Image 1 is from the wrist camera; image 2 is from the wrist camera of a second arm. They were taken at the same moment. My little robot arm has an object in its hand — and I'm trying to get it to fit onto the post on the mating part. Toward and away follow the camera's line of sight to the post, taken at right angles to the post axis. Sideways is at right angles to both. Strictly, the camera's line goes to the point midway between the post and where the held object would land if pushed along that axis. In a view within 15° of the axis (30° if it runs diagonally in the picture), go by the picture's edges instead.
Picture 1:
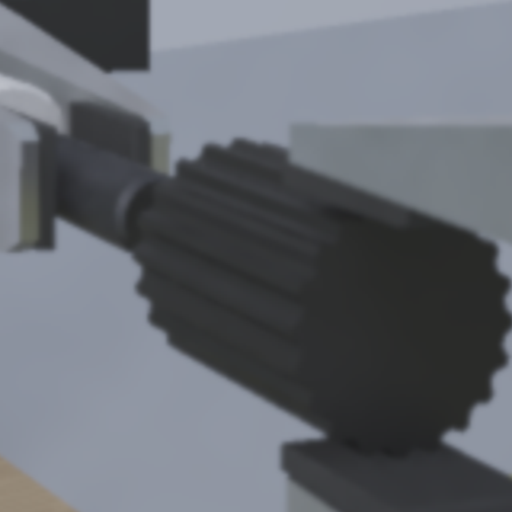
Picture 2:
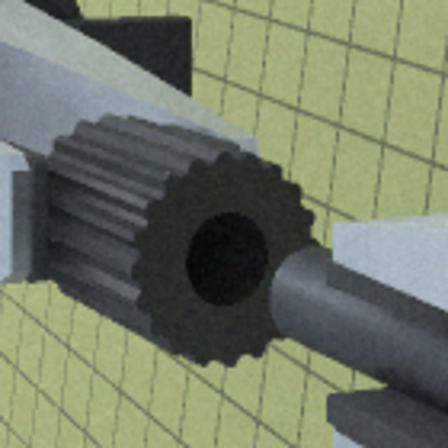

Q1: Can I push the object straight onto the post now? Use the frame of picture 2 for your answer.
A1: Yes. It's lined up and straight, so push it straight on.
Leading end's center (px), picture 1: (233, 251)
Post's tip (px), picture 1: (157, 217)
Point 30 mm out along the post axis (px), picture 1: (349, 301)
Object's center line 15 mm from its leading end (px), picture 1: (335, 295)
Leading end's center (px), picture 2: (227, 259)
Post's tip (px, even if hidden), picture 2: (308, 293)
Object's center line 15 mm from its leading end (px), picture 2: (149, 226)
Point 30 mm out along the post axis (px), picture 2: (141, 222)
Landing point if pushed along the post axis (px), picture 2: (308, 293)
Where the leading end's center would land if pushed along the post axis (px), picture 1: (157, 217)
